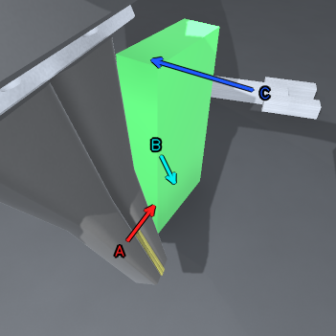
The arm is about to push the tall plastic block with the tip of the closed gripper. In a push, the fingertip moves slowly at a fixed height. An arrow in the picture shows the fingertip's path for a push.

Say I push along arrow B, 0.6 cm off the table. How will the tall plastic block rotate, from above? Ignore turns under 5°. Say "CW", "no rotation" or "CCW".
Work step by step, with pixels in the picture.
The push goes from (161, 156) to (174, 182).
In the picture, it goes mostly down.
The center of mass is at (169, 135). Projected to the push's height, it's at (167, 194).
The push's line passes right of the center of mass.
Pushing down, right of the center of mass, turns it clockwise.
Answer: CW
